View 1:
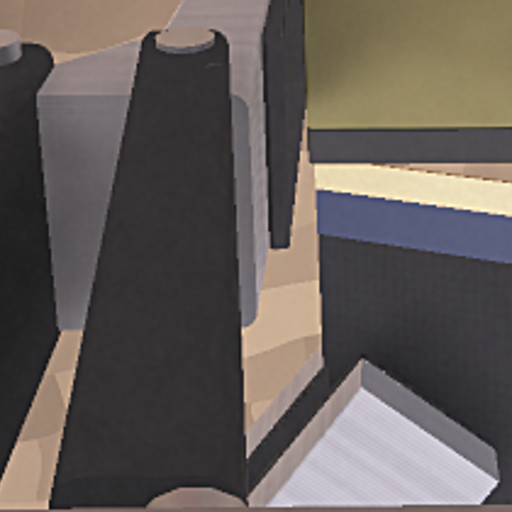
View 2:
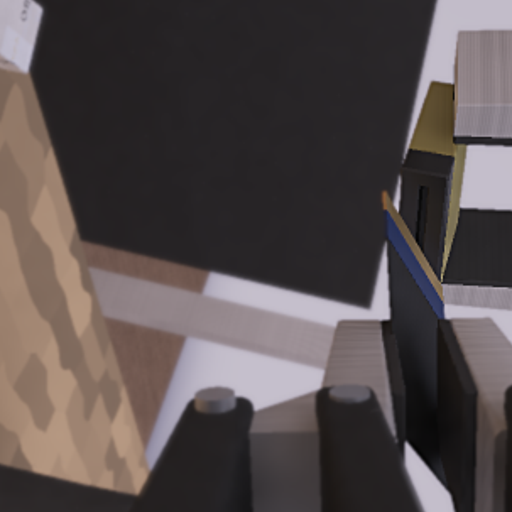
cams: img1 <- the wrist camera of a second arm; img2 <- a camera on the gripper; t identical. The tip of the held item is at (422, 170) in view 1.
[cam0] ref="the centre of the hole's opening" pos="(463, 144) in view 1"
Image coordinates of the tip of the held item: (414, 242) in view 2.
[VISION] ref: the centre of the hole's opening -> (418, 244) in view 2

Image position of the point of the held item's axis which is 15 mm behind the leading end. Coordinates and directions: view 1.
(424, 287)
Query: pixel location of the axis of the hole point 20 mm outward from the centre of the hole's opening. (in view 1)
(459, 275)
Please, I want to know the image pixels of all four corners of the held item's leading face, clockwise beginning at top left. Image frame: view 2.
(384, 194), (387, 193), (441, 284), (438, 285)
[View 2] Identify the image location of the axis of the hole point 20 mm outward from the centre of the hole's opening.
(393, 329)
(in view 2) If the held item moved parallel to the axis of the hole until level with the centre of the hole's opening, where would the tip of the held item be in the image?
(419, 226)
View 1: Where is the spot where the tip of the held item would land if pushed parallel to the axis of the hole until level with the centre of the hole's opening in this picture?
(422, 143)
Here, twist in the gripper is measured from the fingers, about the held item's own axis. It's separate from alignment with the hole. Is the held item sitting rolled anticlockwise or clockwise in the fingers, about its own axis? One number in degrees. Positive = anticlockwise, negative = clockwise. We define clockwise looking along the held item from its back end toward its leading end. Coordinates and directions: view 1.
23
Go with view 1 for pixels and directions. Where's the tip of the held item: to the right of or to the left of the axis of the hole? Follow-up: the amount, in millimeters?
4.8 mm left
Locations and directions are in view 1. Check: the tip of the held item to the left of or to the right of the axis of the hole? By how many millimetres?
4.8 mm left
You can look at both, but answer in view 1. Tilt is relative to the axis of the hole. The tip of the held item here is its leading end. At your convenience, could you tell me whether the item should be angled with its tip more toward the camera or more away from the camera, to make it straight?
Toward
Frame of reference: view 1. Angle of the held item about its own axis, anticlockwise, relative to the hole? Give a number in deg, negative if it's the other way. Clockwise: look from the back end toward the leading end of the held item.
23
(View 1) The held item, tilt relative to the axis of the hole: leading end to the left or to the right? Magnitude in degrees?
2° left
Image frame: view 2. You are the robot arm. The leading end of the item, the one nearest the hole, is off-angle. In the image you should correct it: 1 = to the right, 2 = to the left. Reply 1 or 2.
1
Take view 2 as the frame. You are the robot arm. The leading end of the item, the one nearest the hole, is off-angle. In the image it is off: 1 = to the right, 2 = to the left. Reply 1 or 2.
2
